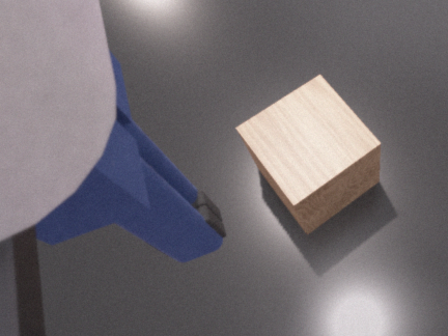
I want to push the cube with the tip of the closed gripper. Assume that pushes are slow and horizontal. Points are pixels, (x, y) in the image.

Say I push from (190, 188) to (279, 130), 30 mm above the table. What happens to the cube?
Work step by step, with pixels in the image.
In the image, it goes mostly right.
The center of mass is at (313, 156).
The push's line passes above the center of mass.
Pushing right, above the center of mass, turns it clockwise.
Answer: It slides, and turns clockwise by about 35° (seen from above).
